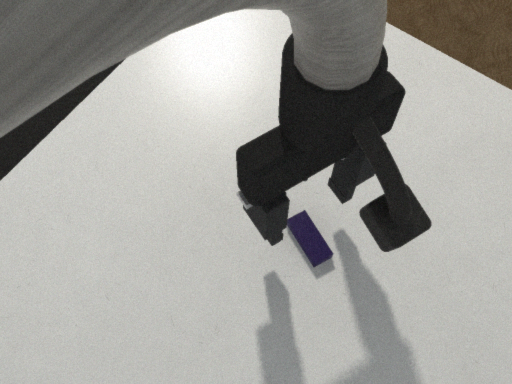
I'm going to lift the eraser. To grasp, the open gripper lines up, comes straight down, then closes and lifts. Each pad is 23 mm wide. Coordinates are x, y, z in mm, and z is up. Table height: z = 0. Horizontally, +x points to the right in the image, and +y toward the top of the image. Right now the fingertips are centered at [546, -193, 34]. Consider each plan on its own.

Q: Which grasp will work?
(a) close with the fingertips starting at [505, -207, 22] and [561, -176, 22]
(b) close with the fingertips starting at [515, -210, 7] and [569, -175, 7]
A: (b)
